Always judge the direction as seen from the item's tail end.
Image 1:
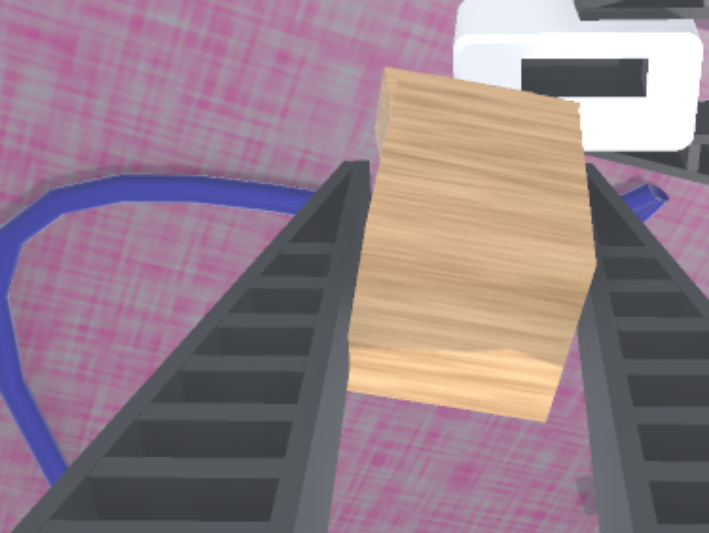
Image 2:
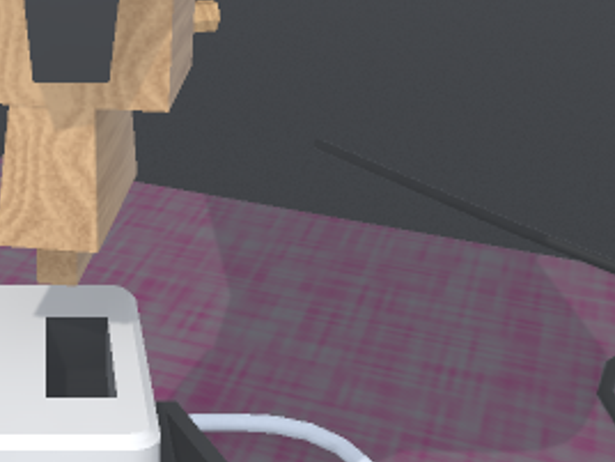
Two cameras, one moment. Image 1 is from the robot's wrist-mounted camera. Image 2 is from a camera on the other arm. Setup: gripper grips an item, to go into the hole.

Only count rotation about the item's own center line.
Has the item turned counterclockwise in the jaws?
no
